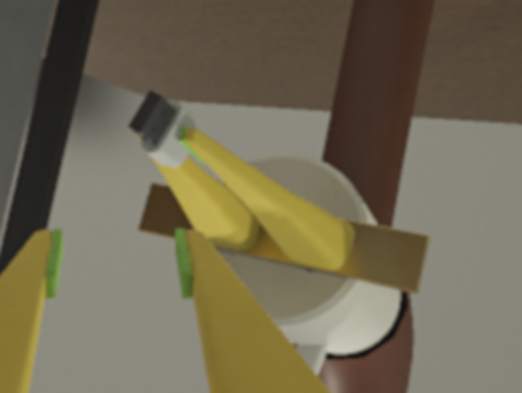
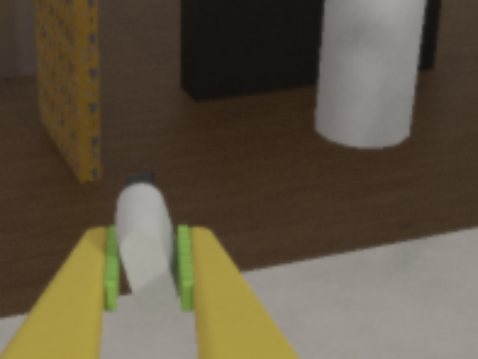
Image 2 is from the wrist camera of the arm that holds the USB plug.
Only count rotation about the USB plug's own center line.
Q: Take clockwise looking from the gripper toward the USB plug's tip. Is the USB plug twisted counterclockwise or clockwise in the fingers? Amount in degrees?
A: Counterclockwise, 16°
